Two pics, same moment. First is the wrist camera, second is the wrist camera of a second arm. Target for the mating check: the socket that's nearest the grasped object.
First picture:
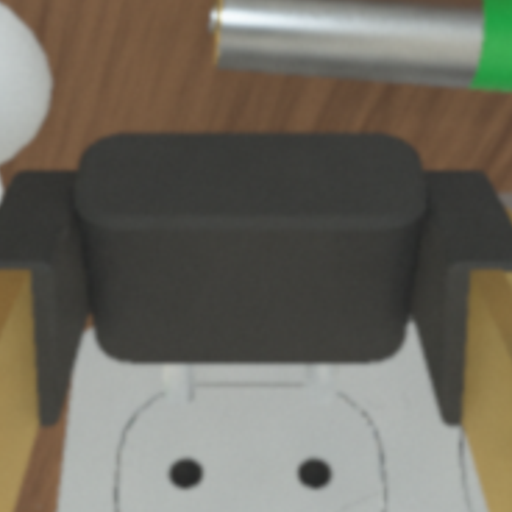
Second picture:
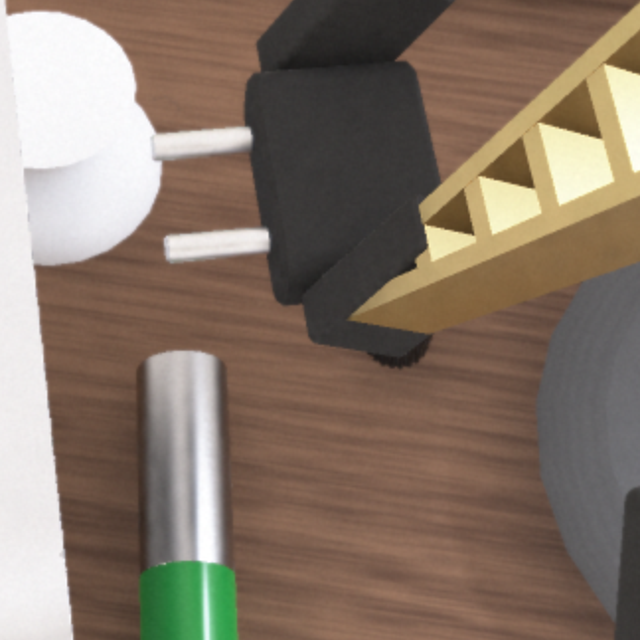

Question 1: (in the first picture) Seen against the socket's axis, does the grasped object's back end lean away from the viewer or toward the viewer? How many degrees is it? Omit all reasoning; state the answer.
0 degrees
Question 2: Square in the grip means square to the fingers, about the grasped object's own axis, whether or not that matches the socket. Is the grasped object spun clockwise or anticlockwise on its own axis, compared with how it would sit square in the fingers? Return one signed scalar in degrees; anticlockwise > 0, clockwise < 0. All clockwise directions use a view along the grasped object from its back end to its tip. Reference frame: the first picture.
0
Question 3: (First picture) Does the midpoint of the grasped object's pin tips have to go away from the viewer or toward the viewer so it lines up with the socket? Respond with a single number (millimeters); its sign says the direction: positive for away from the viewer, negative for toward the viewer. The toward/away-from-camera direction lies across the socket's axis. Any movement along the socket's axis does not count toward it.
0.0
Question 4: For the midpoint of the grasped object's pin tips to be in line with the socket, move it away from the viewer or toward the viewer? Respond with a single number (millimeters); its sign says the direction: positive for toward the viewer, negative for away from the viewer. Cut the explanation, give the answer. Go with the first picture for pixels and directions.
0.0
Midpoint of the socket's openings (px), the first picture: [250, 473]
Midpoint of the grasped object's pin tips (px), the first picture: [250, 394]
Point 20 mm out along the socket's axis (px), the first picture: [250, 397]
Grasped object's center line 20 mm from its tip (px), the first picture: [250, 304]
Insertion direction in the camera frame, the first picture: [0.00, 0.70, 0.71]
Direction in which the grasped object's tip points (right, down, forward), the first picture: [0.00, 0.70, 0.71]
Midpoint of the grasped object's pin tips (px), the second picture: [158, 198]
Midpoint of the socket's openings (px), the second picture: [27, 210]
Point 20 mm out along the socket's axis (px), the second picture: [153, 198]
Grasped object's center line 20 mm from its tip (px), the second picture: [281, 187]
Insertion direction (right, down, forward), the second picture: [-0.99, 0.11, -0.10]
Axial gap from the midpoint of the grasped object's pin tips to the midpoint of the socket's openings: 20.8 mm
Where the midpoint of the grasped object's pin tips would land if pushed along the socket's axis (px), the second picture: [27, 210]
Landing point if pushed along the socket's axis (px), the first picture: [250, 473]
